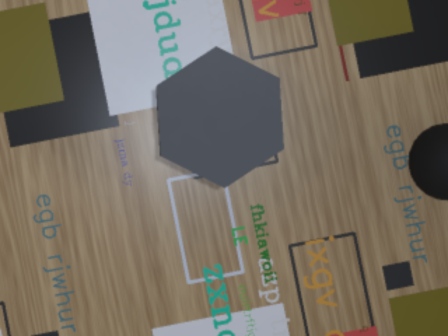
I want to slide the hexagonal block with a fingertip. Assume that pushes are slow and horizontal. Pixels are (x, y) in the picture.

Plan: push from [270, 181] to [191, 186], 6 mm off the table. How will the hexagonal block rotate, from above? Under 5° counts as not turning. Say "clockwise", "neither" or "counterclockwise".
clockwise

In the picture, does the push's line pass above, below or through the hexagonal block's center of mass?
Below it

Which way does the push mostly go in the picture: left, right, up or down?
left
